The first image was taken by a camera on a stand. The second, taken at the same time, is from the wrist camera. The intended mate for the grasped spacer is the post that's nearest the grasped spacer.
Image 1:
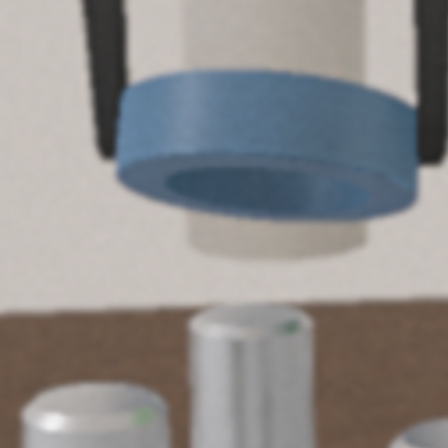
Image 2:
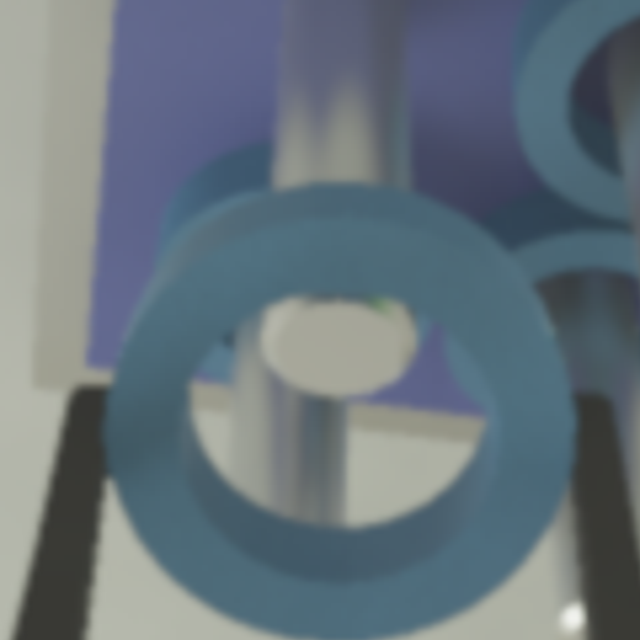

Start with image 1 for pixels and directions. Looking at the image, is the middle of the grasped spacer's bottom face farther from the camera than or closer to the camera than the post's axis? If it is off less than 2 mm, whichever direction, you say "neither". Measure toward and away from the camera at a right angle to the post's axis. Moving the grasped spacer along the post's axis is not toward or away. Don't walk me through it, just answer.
farther
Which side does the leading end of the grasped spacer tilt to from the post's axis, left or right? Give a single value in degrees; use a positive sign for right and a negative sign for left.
-6
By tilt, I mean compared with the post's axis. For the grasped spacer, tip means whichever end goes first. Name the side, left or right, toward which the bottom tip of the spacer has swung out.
left
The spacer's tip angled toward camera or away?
toward
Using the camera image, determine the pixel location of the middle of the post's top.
(250, 314)
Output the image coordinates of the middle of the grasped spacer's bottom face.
(265, 191)
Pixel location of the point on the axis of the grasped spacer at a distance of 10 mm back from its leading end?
(271, 116)
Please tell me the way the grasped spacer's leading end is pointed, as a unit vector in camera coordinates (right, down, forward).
[-0.08, 0.96, -0.28]
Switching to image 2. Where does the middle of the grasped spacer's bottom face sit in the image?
(339, 393)
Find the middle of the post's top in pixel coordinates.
(338, 350)
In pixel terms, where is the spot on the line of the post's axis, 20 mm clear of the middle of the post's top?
(335, 504)
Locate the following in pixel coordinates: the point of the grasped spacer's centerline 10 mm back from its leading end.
(339, 440)
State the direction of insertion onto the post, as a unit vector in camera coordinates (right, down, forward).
[0.02, -0.73, 0.69]
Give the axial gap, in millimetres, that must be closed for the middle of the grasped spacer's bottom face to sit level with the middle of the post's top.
14.2 mm
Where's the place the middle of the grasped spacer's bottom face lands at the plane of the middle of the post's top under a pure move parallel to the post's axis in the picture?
(341, 287)
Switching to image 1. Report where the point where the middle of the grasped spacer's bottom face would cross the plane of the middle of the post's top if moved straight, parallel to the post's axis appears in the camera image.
(268, 299)
